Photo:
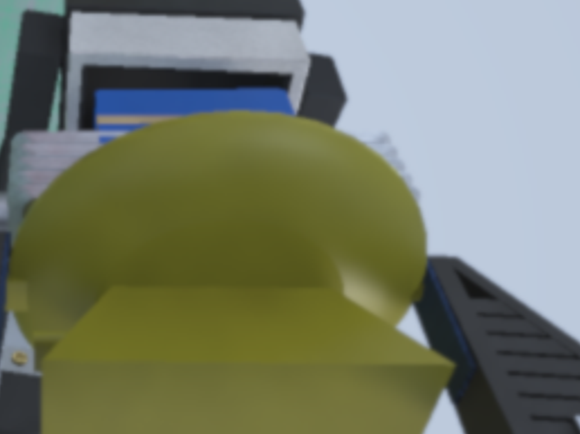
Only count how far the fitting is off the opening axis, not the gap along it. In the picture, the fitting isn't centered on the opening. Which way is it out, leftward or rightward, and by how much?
Rightward, 0.8 mm
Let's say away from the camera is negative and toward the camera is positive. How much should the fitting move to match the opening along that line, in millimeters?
-2.3 mm
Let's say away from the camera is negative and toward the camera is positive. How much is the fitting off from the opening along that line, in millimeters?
+2.3 mm
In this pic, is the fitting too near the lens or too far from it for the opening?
Too near
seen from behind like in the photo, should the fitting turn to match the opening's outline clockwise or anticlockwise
clockwise
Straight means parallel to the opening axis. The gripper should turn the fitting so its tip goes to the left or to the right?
So the tip goes to the right.
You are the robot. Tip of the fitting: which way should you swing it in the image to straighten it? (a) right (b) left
a
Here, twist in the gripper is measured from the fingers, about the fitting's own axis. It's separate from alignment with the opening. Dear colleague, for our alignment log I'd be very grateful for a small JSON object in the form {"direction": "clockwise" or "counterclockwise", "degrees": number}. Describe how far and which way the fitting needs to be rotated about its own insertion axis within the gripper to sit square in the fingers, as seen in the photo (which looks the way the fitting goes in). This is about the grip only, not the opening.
{"direction": "clockwise", "degrees": 2}
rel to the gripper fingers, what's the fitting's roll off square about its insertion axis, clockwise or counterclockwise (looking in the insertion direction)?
counterclockwise
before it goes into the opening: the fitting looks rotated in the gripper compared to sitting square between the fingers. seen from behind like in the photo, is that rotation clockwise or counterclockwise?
counterclockwise
